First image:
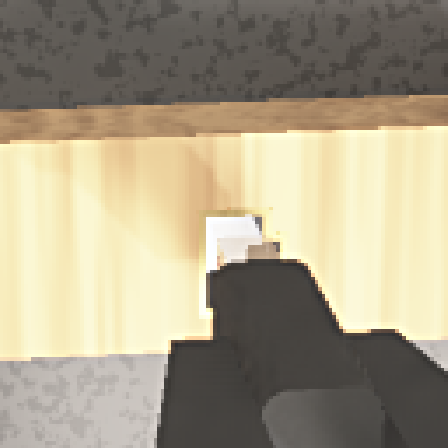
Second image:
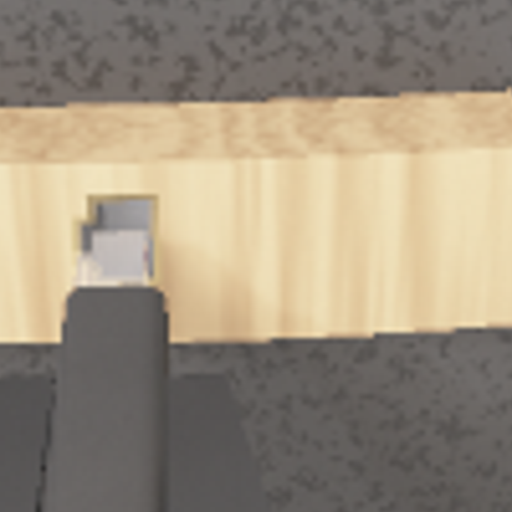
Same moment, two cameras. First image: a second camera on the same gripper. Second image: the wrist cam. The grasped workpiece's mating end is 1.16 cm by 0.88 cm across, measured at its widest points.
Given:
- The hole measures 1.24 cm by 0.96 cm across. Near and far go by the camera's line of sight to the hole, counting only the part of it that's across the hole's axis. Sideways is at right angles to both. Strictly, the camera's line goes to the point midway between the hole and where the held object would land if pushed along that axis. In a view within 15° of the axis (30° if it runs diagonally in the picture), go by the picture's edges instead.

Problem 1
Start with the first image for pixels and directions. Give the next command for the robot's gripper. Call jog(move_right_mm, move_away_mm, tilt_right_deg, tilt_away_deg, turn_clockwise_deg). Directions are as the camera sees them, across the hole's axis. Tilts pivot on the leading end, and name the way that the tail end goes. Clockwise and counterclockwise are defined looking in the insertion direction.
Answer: jog(0.0, 0.0, 0, 0, 0)
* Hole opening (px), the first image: x=235, y=262
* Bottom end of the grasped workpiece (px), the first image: x=243, y=280
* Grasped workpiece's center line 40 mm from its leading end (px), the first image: x=298, y=409
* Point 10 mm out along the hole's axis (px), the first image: x=246, y=288
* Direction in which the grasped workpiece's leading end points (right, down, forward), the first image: [-0.08, -0.34, 0.94]
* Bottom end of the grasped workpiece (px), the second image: x=122, y=268
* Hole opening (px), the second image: x=124, y=240
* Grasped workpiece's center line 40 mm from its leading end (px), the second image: x=110, y=480
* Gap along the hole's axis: 6.8 mm
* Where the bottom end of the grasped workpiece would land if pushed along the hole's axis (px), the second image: x=124, y=240
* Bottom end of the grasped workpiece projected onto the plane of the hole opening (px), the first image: x=235, y=262
